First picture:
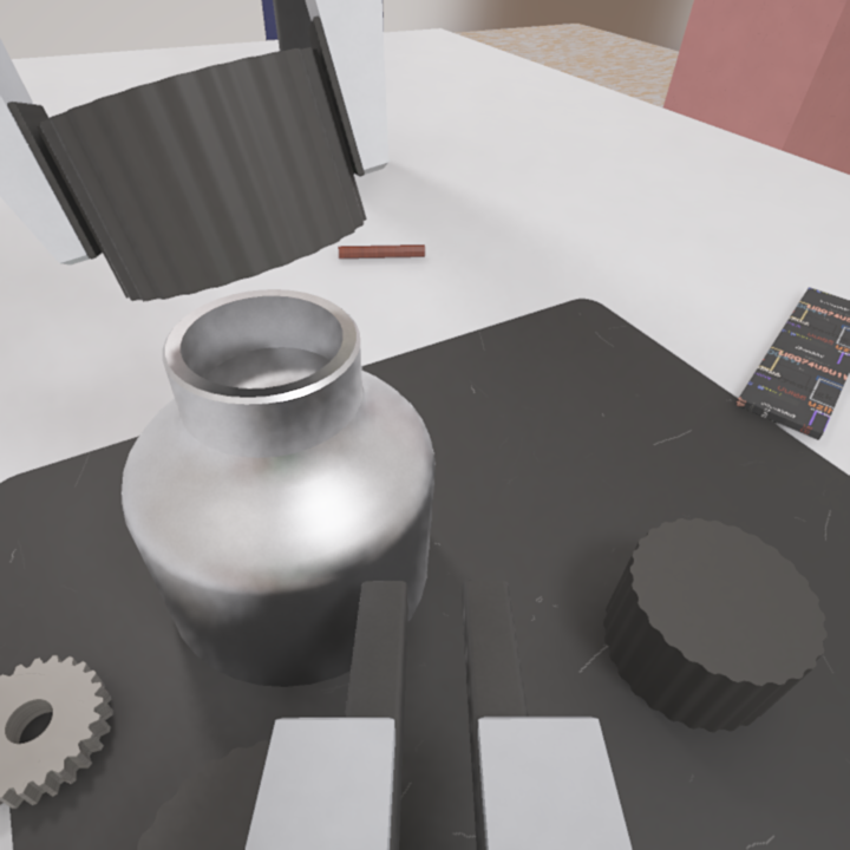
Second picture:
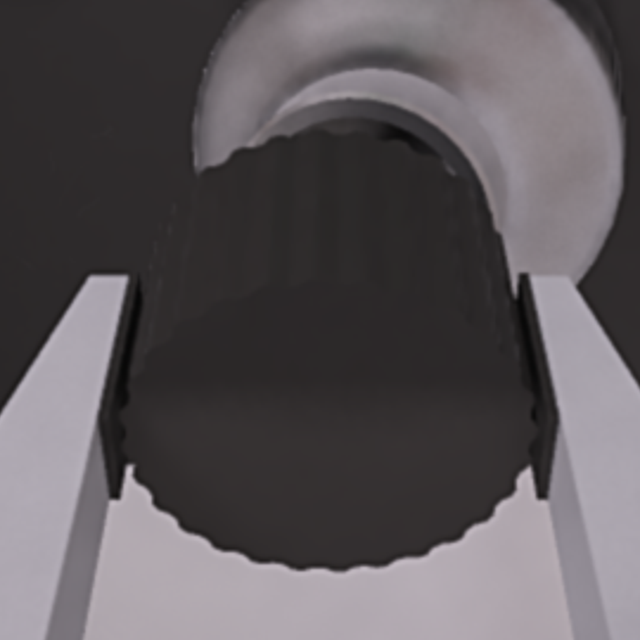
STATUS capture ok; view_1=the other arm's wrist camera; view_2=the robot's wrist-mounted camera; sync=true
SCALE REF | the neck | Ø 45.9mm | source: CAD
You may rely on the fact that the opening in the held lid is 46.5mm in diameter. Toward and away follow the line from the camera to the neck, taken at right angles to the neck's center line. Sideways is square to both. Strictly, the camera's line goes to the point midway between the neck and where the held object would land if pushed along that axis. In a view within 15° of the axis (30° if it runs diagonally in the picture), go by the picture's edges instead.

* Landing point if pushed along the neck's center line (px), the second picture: [358, 227]
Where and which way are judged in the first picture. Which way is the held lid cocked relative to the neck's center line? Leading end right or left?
Right
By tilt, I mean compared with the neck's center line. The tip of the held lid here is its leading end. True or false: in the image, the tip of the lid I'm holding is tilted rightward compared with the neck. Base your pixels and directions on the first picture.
True
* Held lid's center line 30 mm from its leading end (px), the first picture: [186, 96]
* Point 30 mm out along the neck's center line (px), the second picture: [316, 300]
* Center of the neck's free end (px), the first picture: [263, 337]
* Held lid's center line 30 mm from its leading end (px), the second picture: [328, 432]
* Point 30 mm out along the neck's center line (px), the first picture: [242, 214]
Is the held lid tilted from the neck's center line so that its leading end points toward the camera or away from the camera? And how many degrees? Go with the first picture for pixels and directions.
Toward, 17.7°
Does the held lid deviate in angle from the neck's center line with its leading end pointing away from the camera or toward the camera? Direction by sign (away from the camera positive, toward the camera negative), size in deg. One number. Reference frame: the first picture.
-17.7
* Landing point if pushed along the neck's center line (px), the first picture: [263, 337]
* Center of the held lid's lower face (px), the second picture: [329, 277]
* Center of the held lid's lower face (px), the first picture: [249, 252]
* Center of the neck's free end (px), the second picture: [358, 227]
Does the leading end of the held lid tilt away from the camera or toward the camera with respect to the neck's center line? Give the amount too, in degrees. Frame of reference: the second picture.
Toward, 10.2°
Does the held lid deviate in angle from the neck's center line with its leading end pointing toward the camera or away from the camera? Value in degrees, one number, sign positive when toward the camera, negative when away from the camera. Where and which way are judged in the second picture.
+10.2
